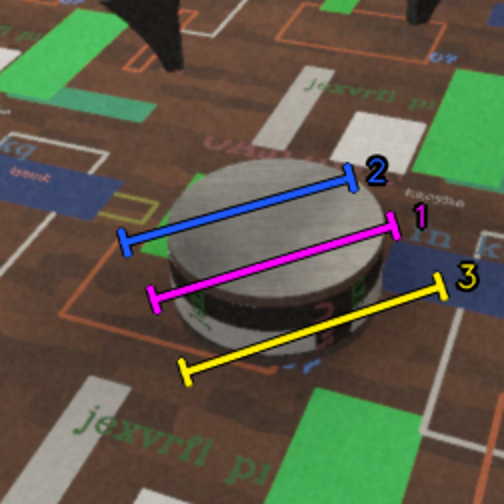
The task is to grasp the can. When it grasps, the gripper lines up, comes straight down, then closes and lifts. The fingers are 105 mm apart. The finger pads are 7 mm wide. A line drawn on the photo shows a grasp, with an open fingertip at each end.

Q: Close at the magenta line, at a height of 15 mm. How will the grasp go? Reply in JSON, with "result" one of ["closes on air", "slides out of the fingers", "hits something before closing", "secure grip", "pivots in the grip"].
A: {"result": "secure grip"}
